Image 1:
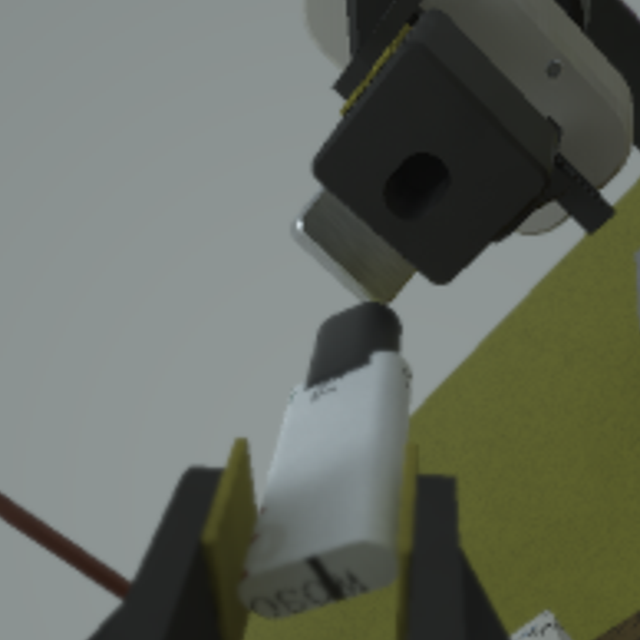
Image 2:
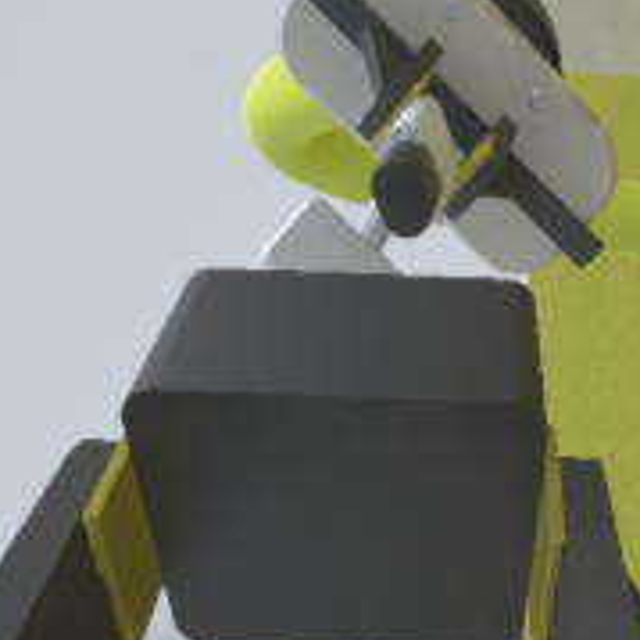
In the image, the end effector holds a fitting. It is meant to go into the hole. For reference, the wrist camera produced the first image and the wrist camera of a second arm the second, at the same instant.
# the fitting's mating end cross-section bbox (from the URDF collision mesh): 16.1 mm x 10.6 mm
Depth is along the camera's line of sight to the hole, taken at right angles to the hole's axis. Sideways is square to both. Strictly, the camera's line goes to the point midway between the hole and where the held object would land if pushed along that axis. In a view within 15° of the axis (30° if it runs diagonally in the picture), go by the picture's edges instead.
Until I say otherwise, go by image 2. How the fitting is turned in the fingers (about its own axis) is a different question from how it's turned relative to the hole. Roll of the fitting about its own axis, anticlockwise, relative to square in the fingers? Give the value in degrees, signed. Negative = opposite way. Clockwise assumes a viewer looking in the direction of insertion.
26

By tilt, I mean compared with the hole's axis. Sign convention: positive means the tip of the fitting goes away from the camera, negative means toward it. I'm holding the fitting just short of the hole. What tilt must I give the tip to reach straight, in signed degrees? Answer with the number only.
7

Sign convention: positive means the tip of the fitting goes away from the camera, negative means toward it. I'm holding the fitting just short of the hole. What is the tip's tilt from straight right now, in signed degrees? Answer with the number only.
-7

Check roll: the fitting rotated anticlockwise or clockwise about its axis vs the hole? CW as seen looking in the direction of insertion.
clockwise

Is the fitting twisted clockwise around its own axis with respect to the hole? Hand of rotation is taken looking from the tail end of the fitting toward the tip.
yes

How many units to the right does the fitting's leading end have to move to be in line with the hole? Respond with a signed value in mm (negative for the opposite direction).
-1

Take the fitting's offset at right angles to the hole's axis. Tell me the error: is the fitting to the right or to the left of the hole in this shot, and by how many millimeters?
To the right, 1 millimeter

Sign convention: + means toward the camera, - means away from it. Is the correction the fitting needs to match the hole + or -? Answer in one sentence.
The correction is +.
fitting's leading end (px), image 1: [359, 332]
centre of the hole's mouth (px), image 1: [416, 187]
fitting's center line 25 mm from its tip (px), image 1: [346, 408]
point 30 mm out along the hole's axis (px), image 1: [391, 243]
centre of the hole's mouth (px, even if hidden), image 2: [363, 379]
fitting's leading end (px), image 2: [400, 201]
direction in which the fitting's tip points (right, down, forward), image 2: [-0.10, 0.53, -0.84]
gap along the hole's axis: 68 mm
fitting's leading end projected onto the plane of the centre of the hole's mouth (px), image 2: [368, 392]
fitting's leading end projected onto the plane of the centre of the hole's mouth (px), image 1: [424, 183]

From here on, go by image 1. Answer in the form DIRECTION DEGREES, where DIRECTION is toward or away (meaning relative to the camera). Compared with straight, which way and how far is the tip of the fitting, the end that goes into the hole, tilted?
away 7

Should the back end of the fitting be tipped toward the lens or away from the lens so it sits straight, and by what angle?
Away from the lens, 7°
